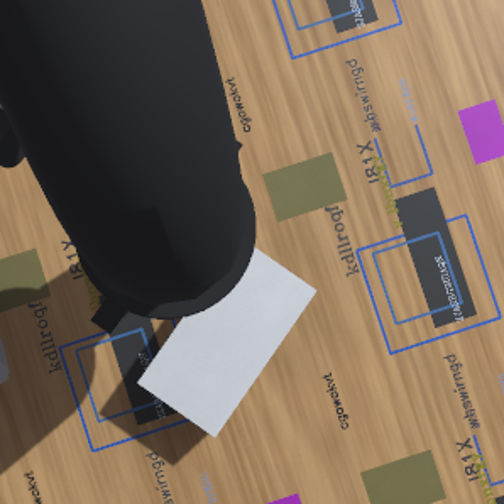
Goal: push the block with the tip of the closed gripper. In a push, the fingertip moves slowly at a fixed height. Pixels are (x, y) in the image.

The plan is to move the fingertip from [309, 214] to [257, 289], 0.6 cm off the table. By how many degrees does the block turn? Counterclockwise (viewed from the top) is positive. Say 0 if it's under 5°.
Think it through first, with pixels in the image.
In the image, it goes mostly down.
The center of mass is at [226, 335].
The push's line passes through the center of mass.
Pushing down, through the center of mass, slides it with almost no turn.
Answer: 0
